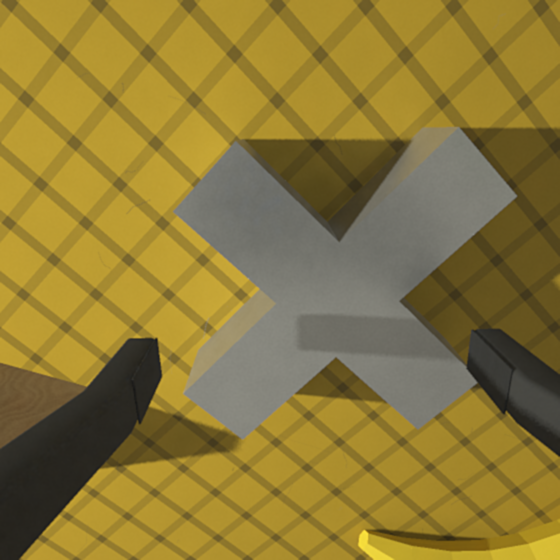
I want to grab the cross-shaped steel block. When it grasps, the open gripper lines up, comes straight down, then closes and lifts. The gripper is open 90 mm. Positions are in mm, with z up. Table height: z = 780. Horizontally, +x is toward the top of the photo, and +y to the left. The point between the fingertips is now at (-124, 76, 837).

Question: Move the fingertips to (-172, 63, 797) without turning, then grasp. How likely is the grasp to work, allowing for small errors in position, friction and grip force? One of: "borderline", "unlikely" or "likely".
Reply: unlikely
